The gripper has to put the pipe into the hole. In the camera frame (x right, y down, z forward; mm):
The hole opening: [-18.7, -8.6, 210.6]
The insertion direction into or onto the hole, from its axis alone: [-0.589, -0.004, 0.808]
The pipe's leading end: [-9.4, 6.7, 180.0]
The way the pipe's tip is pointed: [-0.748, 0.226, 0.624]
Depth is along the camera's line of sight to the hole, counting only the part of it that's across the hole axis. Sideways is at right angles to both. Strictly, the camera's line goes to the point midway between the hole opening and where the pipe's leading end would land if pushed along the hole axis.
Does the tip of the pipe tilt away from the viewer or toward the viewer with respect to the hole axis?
Toward
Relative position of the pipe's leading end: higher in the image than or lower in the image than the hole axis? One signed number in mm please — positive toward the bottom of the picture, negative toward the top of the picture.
15
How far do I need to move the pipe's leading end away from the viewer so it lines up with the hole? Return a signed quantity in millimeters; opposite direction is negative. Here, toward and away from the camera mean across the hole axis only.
11
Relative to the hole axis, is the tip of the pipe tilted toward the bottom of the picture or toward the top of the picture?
Down
